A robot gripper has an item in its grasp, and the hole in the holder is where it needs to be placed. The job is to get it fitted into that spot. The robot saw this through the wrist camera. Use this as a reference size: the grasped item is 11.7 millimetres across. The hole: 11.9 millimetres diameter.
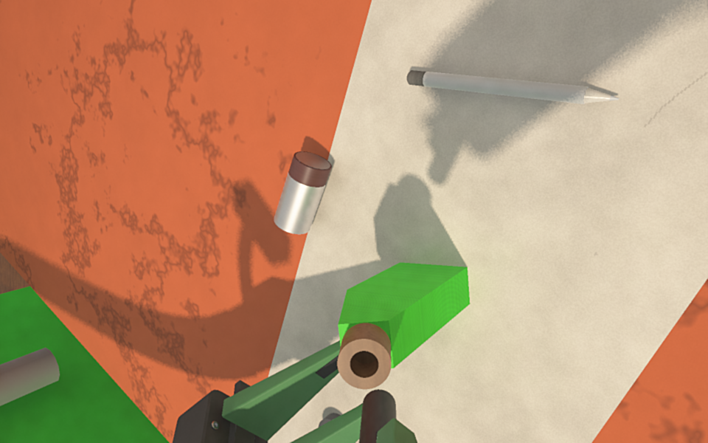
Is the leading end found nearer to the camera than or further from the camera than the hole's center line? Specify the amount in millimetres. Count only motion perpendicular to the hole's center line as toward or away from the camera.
Further, 0.3 mm
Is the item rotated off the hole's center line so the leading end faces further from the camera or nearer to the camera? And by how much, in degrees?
Further, 3°
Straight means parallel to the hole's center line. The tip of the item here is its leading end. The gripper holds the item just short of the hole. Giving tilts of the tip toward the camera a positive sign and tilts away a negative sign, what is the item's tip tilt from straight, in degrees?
-3°
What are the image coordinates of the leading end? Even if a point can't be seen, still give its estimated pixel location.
(379, 403)
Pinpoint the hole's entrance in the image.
(364, 364)
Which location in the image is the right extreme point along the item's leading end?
(392, 404)
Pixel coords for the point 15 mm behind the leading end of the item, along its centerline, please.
(378, 426)
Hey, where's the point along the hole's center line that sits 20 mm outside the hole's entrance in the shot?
(361, 389)
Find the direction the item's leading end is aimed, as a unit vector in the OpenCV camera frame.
[0.06, -0.12, 0.99]
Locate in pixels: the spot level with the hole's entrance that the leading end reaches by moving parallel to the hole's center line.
(380, 366)
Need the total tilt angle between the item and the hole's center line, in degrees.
3°
